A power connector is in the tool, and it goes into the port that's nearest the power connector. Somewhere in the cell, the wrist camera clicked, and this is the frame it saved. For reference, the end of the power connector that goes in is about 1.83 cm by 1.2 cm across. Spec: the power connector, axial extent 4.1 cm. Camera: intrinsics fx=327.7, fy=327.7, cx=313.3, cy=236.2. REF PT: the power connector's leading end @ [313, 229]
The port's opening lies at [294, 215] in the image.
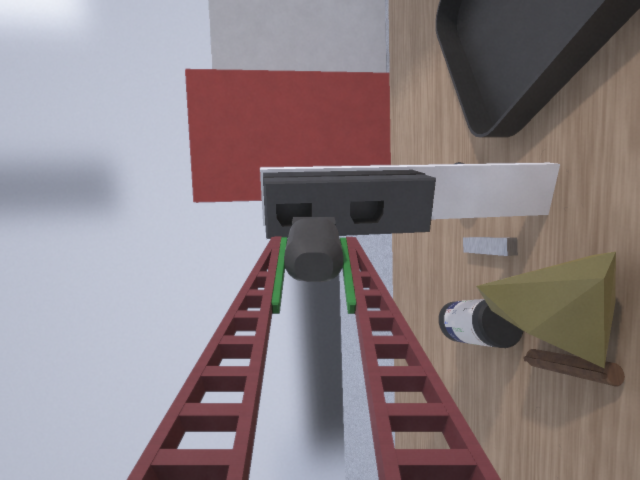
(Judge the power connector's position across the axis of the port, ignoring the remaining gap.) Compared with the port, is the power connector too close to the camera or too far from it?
Too far

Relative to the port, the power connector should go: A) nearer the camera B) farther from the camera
A

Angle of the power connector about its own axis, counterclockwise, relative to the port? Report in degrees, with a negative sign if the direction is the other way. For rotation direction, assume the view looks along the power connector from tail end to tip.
-0.1

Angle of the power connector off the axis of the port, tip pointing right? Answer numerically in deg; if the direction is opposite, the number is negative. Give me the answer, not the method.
+7.2

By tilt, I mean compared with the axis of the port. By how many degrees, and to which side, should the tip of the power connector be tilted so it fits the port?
7.2° to the left

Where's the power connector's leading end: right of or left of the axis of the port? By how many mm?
Right, 6.4 mm

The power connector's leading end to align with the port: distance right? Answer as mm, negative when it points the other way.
-6.4
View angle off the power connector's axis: 17.5 degrees
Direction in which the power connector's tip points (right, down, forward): [0.00, -0.32, 0.95]
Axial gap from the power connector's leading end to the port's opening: 26.2 mm
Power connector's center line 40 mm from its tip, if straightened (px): [329, 264]
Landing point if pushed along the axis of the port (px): [307, 215]
